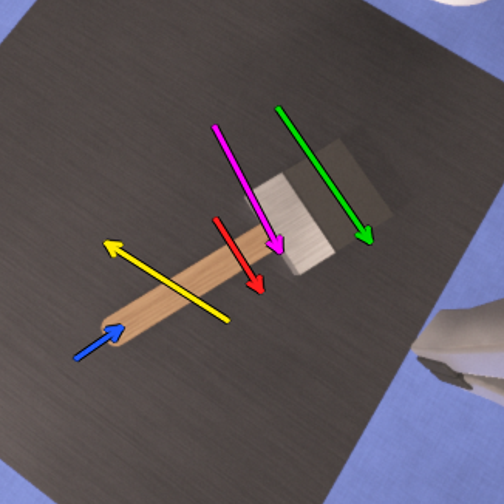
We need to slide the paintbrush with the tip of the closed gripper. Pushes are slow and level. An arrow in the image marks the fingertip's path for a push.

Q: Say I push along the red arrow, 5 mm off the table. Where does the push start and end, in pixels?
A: From (215, 219) to (260, 290)

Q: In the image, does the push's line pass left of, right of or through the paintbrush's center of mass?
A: Left of it

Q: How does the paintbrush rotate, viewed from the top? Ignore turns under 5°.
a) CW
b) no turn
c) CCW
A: c
